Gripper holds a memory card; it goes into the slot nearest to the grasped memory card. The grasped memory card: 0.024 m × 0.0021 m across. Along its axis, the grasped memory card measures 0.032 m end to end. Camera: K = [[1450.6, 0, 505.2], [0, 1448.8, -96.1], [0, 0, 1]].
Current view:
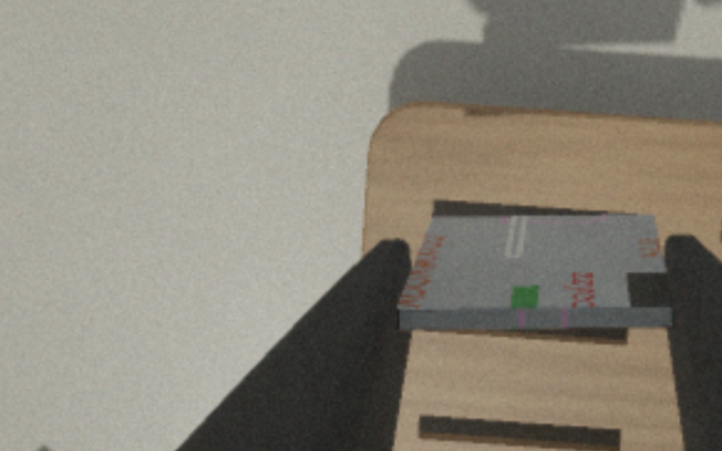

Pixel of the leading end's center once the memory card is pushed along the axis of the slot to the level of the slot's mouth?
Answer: (541, 183)
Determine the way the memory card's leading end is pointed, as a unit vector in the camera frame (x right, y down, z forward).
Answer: [0.05, -0.03, 1.00]
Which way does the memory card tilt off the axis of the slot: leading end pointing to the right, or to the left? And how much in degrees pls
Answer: right, 2°
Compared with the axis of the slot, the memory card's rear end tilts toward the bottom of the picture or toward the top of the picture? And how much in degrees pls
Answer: 0°
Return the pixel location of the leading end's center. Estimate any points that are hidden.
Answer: (542, 224)
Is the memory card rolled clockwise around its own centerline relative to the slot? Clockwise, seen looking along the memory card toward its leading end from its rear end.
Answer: no
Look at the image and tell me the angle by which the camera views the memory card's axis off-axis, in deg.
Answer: 14°
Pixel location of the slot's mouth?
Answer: (534, 218)
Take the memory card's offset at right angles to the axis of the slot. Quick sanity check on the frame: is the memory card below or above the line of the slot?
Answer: Above
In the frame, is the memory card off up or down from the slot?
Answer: up
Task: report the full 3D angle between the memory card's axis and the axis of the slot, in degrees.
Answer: 2°
